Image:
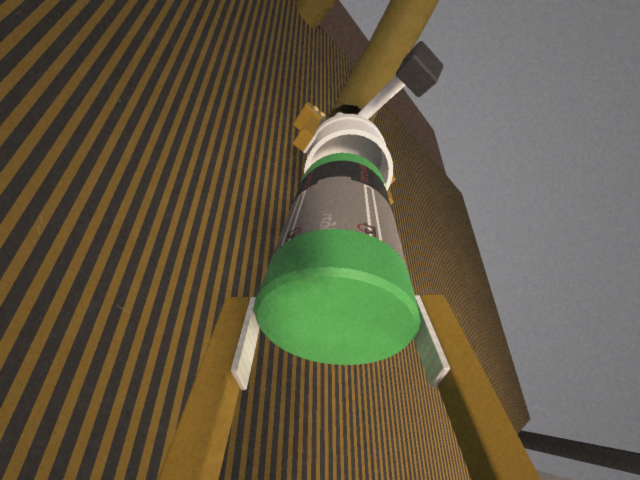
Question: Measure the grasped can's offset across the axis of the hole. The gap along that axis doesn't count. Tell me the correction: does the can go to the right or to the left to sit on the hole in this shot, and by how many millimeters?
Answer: To the right, 6.0 millimeters
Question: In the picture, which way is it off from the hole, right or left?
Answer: left
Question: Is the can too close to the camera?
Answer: No.
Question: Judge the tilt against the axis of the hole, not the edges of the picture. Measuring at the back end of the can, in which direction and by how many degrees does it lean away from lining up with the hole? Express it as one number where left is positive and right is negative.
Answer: +3.1°
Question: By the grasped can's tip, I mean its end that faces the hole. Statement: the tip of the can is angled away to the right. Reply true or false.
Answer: true
